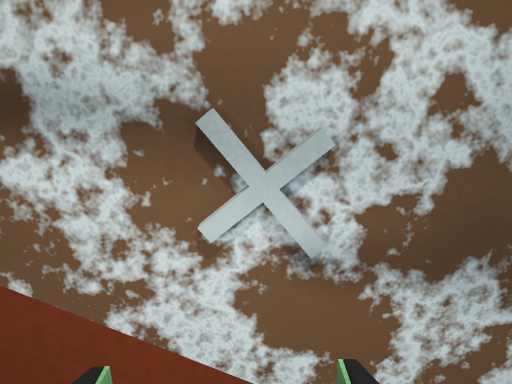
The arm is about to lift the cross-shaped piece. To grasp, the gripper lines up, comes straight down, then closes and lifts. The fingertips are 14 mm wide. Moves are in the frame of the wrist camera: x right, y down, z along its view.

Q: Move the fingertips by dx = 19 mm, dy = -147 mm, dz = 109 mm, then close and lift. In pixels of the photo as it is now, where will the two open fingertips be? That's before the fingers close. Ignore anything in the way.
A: (199, 102) and (326, 98)

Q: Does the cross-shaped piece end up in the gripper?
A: No

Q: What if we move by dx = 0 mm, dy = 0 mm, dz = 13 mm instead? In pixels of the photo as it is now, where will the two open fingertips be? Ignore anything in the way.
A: (124, 363) and (330, 357)

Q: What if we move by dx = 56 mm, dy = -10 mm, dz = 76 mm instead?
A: (247, 298) and (393, 294)

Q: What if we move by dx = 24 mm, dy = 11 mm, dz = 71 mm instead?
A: (198, 332) and (348, 328)

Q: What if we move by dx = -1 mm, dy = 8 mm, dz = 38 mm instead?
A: (140, 354) and (317, 348)
